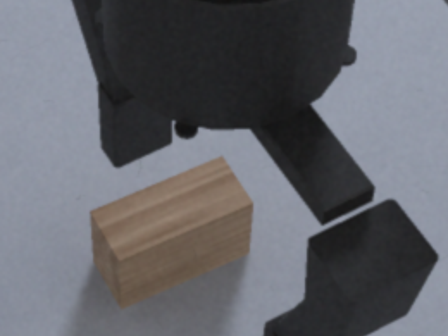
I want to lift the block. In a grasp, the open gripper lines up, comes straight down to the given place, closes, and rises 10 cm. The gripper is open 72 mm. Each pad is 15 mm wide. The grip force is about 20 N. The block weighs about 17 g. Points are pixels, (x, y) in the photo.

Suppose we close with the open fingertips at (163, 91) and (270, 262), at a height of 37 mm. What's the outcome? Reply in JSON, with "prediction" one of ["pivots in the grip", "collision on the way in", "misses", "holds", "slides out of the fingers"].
{"prediction": "misses"}
